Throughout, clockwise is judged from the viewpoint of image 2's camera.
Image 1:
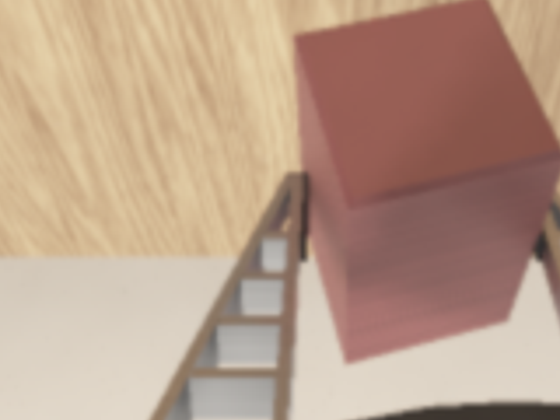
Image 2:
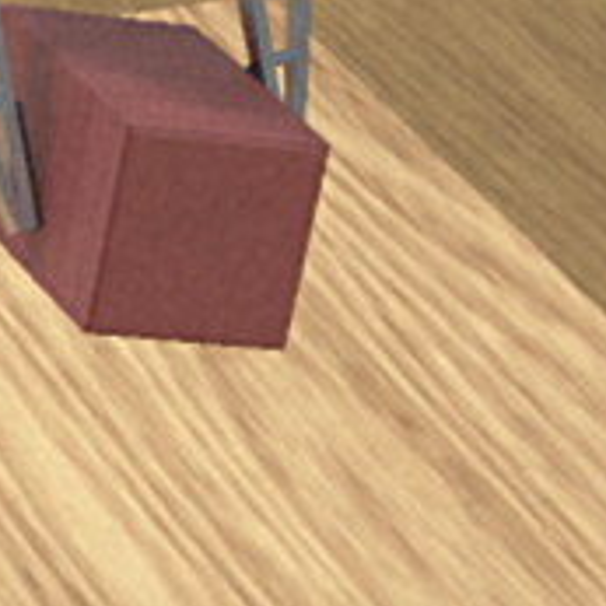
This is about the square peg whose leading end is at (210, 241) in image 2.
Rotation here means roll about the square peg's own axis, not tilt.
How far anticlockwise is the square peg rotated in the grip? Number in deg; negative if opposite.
-15.2

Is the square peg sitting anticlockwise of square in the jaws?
No
